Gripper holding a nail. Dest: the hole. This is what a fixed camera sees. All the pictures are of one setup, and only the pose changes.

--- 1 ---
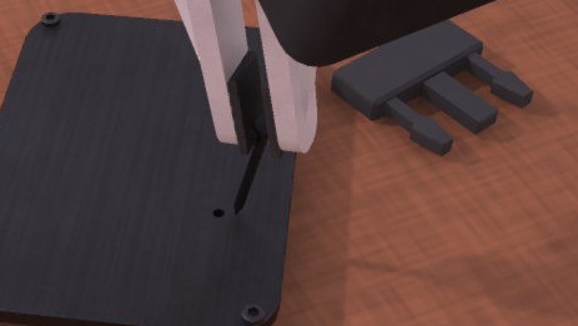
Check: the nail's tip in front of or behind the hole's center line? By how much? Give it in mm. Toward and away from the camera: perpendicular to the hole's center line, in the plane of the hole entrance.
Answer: In front, 0.4 mm
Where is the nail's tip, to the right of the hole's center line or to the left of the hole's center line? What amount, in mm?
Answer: Right, 3.9 mm
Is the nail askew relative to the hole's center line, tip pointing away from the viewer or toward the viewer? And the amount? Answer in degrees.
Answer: Away, 4.6°
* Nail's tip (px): (235, 214)
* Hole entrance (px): (218, 213)
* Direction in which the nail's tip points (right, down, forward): [-0.18, 0.56, 0.81]

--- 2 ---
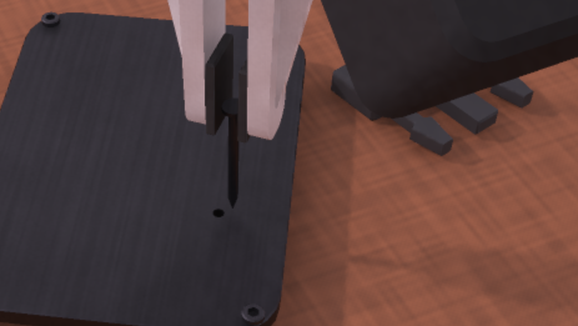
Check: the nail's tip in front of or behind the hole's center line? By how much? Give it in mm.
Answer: Behind, 0.6 mm
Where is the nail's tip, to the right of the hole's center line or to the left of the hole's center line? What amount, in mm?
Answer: Right, 3.2 mm
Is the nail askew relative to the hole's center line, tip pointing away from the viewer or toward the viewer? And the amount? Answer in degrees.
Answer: Toward, 0.6°
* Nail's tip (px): (232, 207)
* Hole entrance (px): (218, 213)
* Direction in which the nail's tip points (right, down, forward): [0.03, 0.65, 0.76]

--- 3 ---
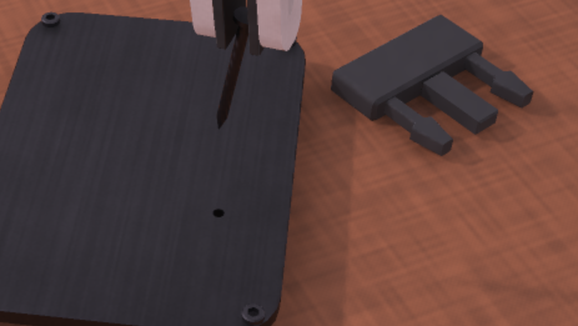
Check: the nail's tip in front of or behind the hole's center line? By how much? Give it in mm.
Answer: In front, 1.4 mm
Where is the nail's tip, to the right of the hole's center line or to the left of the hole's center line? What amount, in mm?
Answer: Left, 0.6 mm
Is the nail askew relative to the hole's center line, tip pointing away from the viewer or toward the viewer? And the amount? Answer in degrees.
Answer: Away, 1.4°
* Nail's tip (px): (218, 128)
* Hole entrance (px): (218, 213)
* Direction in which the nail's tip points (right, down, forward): [-0.15, 0.61, 0.78]

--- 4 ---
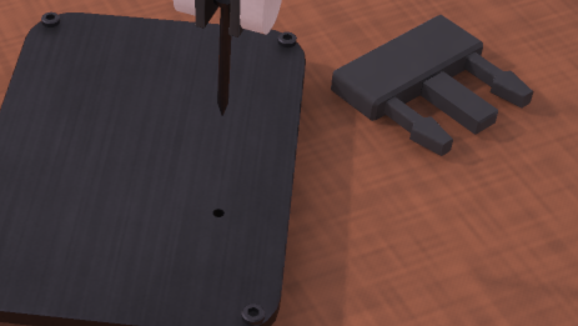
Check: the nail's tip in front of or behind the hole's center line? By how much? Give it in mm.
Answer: 0.0 mm
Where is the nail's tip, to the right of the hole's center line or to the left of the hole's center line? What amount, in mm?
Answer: 0.0 mm
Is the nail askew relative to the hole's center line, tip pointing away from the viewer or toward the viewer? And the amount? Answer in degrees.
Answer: 0.0°
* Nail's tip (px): (222, 115)
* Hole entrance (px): (218, 213)
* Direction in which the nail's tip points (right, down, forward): [0.00, 0.64, 0.77]

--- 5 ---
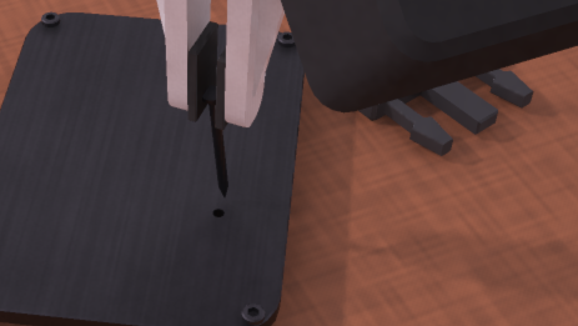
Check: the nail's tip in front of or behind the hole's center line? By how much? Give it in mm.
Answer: Behind, 4.1 mm
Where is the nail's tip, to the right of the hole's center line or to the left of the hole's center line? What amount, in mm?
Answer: Right, 1.3 mm
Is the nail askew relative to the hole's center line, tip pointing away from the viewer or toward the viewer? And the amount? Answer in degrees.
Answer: Toward, 2.6°
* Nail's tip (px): (224, 197)
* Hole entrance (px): (218, 213)
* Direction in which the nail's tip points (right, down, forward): [0.11, 0.68, 0.73]

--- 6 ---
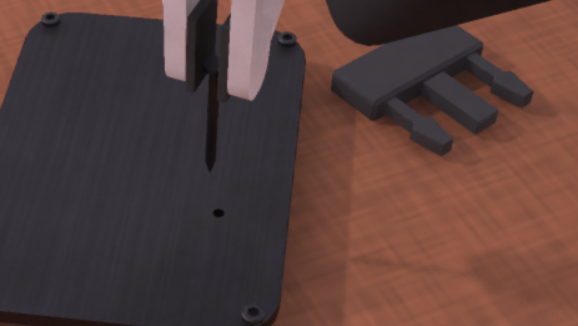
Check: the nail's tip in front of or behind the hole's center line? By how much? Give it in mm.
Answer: Behind, 1.2 mm
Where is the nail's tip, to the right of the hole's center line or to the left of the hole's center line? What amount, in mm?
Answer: Left, 2.3 mm
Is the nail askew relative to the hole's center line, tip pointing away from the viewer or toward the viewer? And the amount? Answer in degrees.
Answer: Toward, 0.7°
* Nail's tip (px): (209, 171)
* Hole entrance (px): (218, 213)
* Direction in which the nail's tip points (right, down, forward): [-0.01, 0.65, 0.76]

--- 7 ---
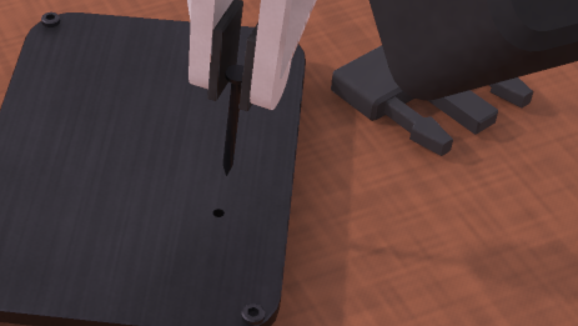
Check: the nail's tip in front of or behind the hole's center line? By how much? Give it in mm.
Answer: Behind, 4.5 mm
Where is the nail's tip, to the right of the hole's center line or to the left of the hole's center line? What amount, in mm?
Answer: Right, 1.5 mm
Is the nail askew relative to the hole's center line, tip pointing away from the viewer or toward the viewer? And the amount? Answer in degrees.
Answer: Away, 1.0°
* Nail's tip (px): (226, 175)
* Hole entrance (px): (218, 213)
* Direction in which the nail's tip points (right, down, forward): [-0.05, 0.63, 0.78]

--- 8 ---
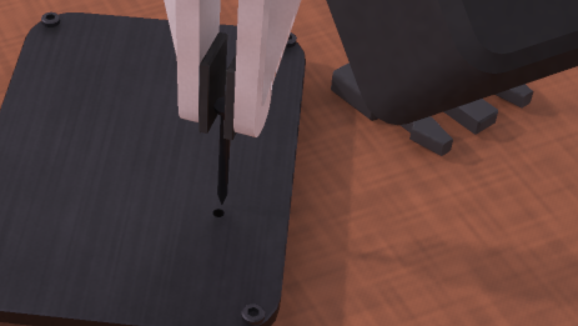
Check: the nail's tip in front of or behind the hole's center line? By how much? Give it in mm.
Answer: Behind, 2.4 mm
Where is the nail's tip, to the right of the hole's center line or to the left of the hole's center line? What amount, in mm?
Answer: Right, 0.7 mm
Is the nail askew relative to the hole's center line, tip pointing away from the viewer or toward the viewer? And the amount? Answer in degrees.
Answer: Away, 0.3°
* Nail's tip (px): (221, 204)
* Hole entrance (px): (218, 213)
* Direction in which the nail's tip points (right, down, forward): [0.00, 0.64, 0.77]
